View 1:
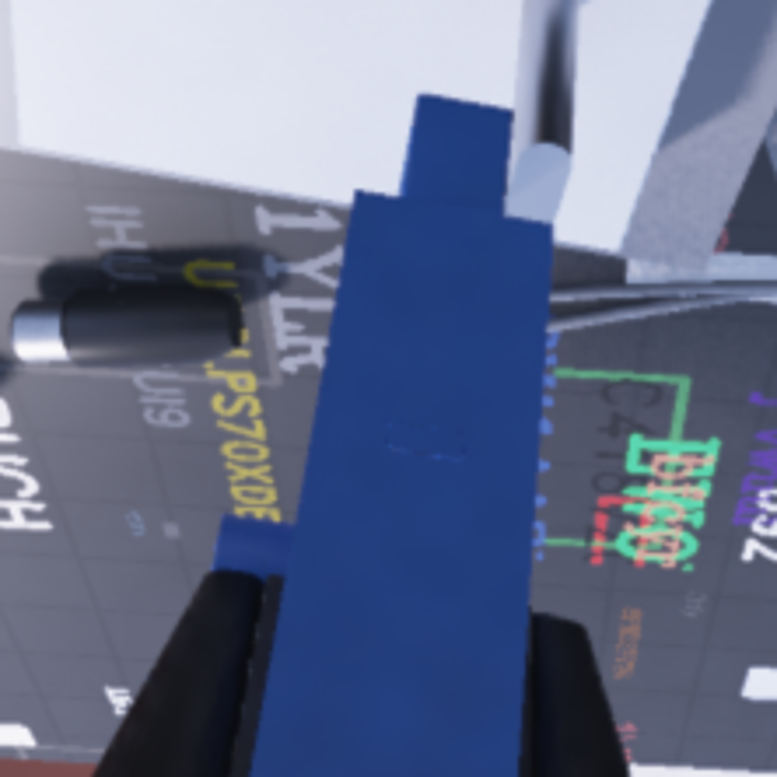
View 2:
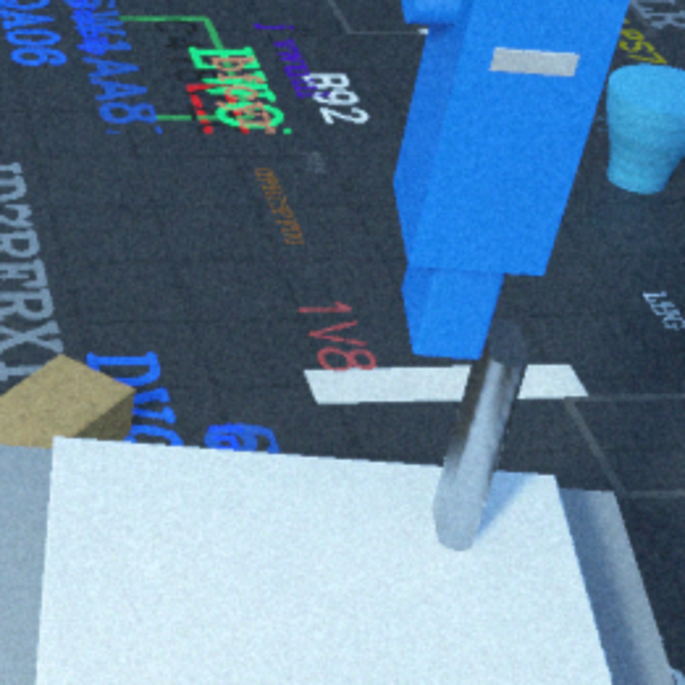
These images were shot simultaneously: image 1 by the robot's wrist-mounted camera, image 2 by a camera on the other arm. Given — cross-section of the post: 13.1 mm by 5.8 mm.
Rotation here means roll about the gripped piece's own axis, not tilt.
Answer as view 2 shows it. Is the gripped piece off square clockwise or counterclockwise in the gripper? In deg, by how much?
0.0°
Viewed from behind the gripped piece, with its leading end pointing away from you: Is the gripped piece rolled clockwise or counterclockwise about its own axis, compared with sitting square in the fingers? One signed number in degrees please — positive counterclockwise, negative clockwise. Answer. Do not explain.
0.0
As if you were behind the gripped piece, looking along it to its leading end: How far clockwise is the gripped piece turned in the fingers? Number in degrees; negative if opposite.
0.0
